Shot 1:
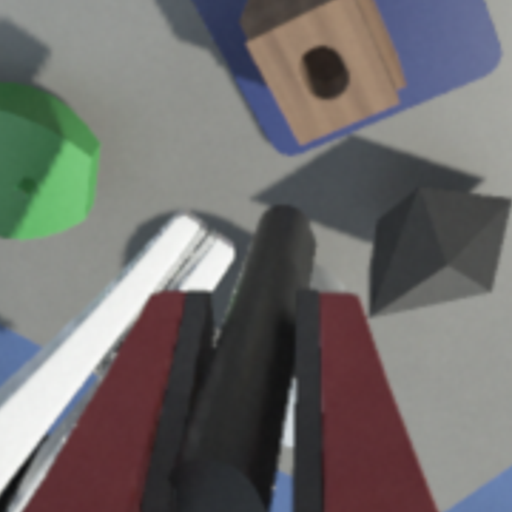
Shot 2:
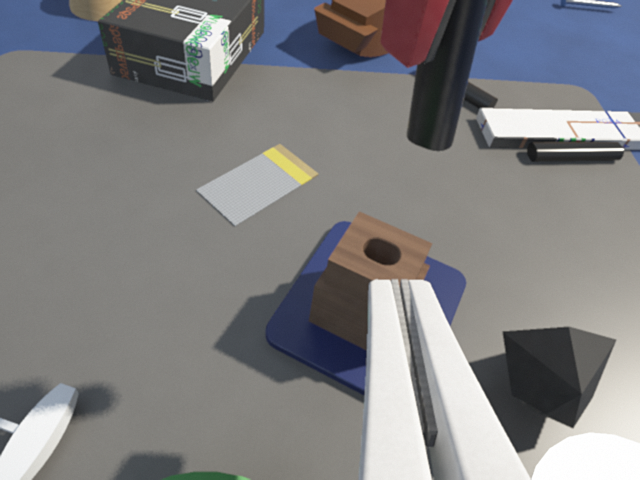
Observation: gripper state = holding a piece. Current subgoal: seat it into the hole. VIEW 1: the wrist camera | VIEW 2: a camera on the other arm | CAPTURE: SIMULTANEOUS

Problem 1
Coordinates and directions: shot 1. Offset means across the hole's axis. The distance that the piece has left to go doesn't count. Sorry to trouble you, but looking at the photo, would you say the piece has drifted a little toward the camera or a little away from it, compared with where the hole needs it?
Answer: away
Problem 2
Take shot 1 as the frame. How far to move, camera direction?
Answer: 6.2 mm toward the camera.
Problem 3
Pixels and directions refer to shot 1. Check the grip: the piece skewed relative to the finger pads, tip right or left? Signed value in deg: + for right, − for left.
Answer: +5
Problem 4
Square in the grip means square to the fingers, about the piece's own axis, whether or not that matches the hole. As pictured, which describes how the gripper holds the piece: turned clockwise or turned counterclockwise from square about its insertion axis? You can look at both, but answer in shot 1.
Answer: It's held turned counterclockwise from square.
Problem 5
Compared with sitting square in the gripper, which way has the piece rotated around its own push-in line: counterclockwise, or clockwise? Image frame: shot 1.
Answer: It has rotated counterclockwise, by 19 degrees.
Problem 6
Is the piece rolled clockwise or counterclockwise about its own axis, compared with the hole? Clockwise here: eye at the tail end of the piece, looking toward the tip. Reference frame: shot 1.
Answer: Clockwise
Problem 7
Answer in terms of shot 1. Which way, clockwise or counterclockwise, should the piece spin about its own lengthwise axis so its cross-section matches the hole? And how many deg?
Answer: Counterclockwise, 5 deg
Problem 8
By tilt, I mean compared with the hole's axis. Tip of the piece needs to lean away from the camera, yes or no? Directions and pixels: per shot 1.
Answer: No
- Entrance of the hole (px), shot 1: [323, 73]
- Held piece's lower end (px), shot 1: [287, 235]
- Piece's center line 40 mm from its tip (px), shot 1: [227, 469]
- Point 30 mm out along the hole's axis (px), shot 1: [323, 140]
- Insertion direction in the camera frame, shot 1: [0.13, -0.50, 0.85]
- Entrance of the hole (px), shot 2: [381, 251]
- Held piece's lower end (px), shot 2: [429, 137]
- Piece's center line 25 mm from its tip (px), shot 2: [453, 17]
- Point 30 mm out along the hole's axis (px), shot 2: [406, 174]
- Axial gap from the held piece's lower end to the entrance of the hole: 47.6 mm
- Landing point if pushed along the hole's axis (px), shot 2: [383, 273]
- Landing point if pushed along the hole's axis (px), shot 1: [298, 103]
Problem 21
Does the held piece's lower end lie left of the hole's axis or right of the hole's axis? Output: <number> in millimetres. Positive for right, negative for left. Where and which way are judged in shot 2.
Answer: +2.4
